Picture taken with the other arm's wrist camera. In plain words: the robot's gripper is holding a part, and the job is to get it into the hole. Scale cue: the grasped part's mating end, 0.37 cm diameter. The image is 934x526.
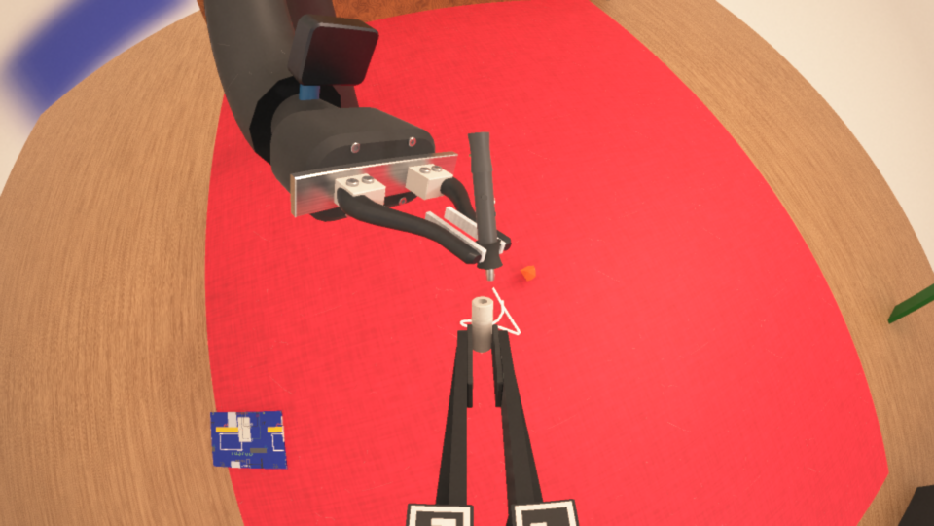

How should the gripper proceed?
Tilt the part's tail end 5.5 degrees right and 5.3 degrees towards the camera, pivoting on its tip. Move the part 3.1 mm left and 1.9 mm away from the camera. Then slide it straight in.

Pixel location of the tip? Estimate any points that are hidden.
(490, 279)

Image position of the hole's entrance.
(482, 301)

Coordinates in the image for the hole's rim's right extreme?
(487, 301)

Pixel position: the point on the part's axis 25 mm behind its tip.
(485, 218)

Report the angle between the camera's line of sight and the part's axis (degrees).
70.4

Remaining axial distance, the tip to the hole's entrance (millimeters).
10.9 mm

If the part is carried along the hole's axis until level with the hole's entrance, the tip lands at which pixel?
(489, 303)

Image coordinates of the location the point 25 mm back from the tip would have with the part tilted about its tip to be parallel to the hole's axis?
(492, 219)
